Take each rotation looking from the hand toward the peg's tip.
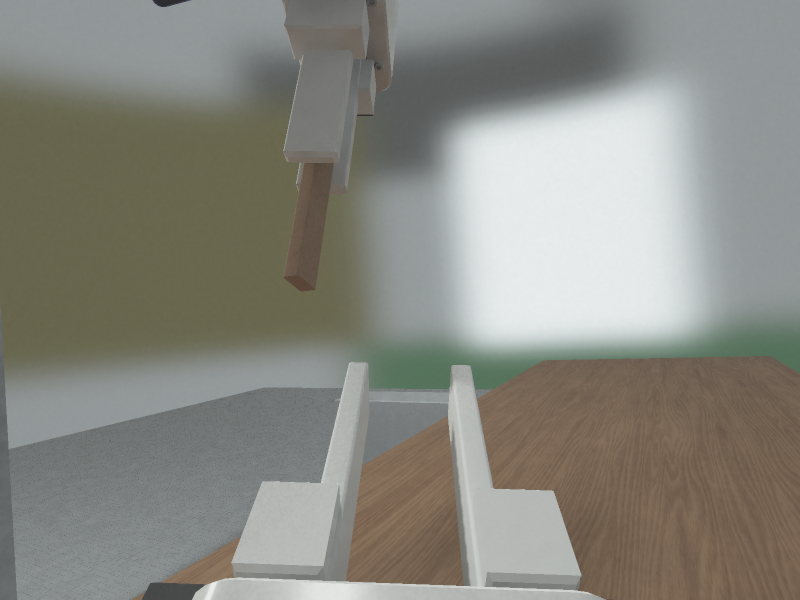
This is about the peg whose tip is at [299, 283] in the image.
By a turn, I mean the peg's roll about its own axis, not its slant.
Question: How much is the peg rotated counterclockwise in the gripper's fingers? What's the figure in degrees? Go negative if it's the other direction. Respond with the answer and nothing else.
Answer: -17
